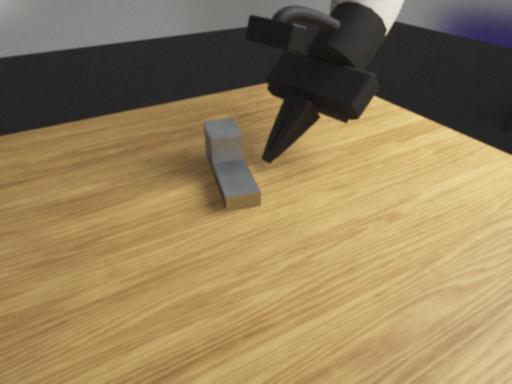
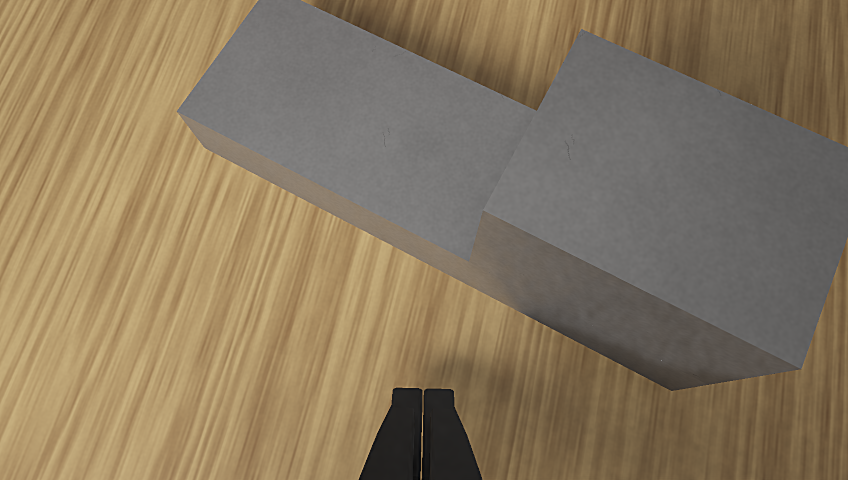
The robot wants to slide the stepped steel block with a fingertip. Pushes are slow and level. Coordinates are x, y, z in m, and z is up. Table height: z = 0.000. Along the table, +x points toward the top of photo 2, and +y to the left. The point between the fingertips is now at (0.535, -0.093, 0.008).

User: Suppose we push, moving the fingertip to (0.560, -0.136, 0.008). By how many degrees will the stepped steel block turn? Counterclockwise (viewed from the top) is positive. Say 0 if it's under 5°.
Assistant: 20
